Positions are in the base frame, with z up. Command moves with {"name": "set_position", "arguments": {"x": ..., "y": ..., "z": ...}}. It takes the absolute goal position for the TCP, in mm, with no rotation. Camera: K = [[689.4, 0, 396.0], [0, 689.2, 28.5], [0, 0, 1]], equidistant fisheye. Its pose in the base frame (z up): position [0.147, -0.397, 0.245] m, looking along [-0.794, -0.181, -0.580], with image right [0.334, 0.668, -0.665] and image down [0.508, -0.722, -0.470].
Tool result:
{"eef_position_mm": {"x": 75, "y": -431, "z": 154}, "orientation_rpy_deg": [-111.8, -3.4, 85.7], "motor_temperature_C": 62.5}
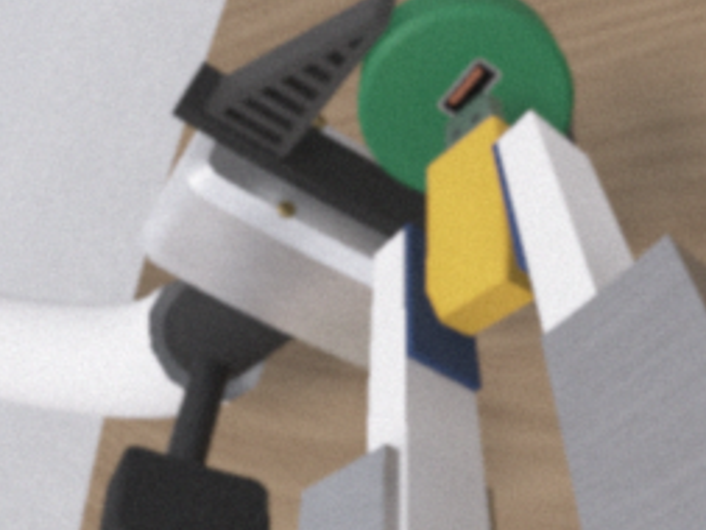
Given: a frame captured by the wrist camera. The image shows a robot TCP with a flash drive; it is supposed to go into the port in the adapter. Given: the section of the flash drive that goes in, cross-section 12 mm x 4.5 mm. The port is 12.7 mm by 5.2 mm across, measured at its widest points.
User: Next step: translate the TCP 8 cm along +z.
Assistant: {"name": "set_position", "arguments": {"x": 75, "y": -431, "z": 234}}

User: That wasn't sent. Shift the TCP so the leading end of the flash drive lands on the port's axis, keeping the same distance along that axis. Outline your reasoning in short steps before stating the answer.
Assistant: Now at {"x": 75, "y": -431, "z": 154}
Move by {"x": 0, "y": 1, "z": 1}
x: 75 + 0 = 75
y: -431 + 1 = -430
z: 154 + 1 = 155
=> {"name": "set_position", "arguments": {"x": 75, "y": -430, "z": 155}}
